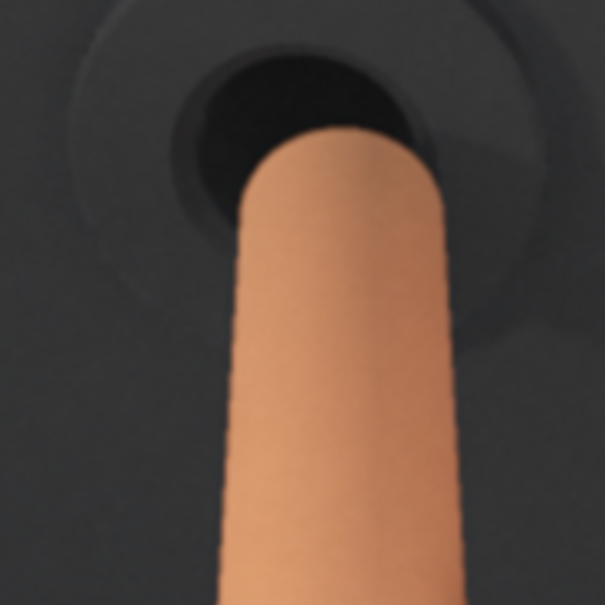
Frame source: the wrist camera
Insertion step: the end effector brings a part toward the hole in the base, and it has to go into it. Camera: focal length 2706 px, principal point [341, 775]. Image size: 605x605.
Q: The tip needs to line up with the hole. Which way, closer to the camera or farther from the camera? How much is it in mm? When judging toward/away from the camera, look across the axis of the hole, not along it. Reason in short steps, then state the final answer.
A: Tip at [341, 221], hole at [303, 168]
Gap along the axis ≈ 3.4 mm
Pushed straight in, it lands at [349, 190]
Its miss has a component of 8.7 px farther from the camera
Scale that way ≈ 16.1 px/mm
Offset = 8.7 / 16.1 = 0.5 mm
Final answer: 0.5 mm closer
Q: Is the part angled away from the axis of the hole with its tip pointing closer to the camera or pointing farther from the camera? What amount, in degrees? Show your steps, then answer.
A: Tip at [341, 221]
30 mm back along its center line: [341, 546]
If it were straight, that would be at [260, 550]
The difference has a component of 21.6 px closer to the camera
At about 17.39 px/mm, that's 21.6 / 17.39 = 1.2 mm
Its rear end leans asin(1.2 / 30) = 2° that way, so its tip points farther from the camera
Final answer: 2 degrees farther
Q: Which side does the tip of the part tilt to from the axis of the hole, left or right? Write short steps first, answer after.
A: Tip at [341, 221]
30 mm back along its center line: [341, 546]
If it were straight, that would be at [260, 550]
The difference has a component of 77.1 px right
At about 21.8 px/mm, that's 77.1 / 21.8 = 3.5 mm
Its rear end leans asin(3.5 / 30) = 7° that way, so its tip points left
Final answer: Left
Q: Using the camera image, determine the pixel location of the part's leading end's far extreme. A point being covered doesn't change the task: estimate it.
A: [319, 307]
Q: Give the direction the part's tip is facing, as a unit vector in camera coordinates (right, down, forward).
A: [0.00, -0.65, 0.76]
